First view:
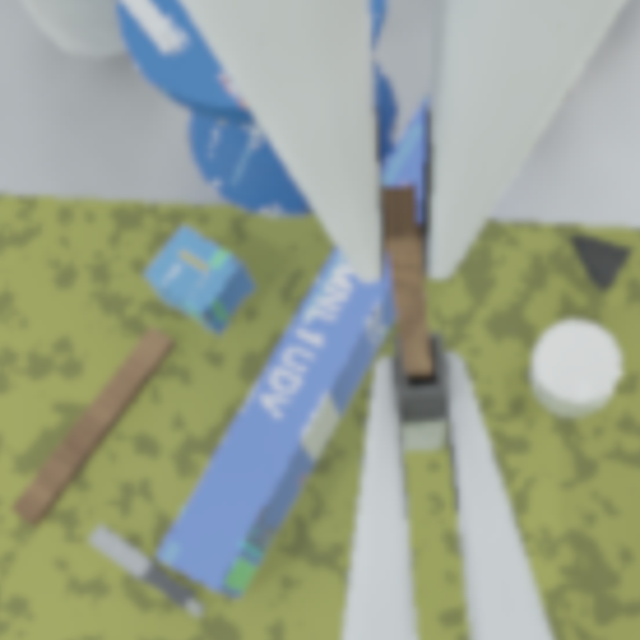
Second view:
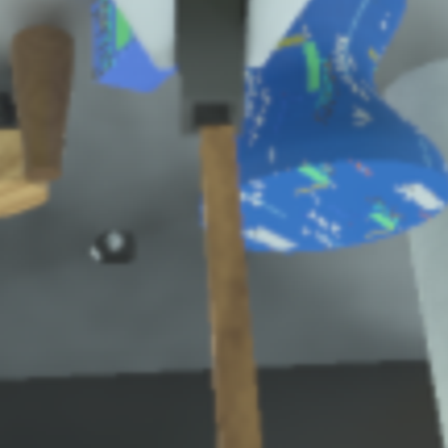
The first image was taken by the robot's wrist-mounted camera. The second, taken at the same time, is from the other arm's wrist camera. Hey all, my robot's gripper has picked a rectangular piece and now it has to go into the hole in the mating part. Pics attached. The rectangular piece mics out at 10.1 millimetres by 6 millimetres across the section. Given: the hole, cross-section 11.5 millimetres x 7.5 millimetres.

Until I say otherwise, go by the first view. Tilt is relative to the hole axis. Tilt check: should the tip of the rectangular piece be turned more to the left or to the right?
left
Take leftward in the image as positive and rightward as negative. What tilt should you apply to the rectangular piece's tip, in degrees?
2°
